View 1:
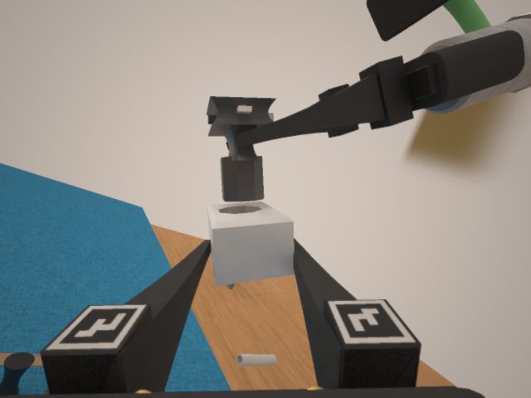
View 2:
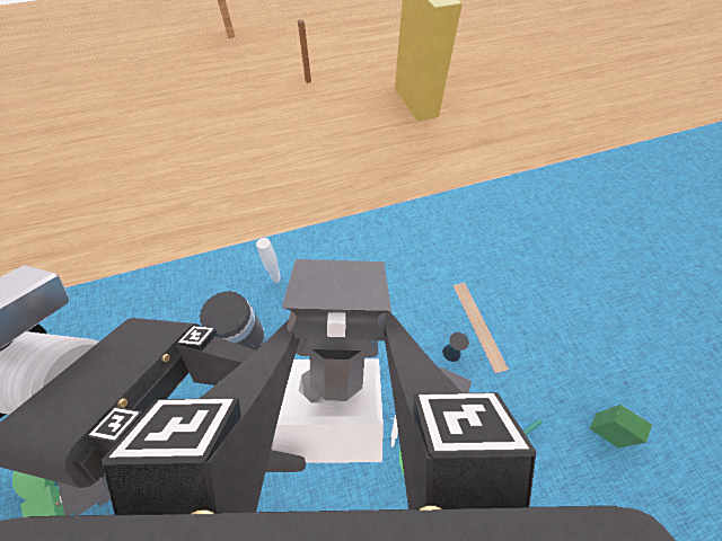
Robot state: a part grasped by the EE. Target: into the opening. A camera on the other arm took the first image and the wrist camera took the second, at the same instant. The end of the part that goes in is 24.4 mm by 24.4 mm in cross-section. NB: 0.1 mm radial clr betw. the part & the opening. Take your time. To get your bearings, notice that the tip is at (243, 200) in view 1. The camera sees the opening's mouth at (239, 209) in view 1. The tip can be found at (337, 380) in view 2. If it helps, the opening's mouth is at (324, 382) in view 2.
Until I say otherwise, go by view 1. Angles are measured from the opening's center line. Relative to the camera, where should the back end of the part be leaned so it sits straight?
Toward the camera
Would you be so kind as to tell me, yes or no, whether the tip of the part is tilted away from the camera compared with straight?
No
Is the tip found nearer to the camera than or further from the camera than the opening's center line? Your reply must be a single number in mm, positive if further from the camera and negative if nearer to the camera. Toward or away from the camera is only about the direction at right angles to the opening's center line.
7.0
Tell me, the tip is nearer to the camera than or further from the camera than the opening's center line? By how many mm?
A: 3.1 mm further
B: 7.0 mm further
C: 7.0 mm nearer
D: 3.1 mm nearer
B
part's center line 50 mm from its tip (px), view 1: (238, 117)
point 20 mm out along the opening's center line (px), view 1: (238, 175)
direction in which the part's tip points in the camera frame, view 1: [0.05, 1.00, 0.08]
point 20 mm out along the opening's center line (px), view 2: (321, 352)
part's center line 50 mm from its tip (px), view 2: (338, 295)
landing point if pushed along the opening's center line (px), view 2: (337, 387)
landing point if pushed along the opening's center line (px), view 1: (243, 207)
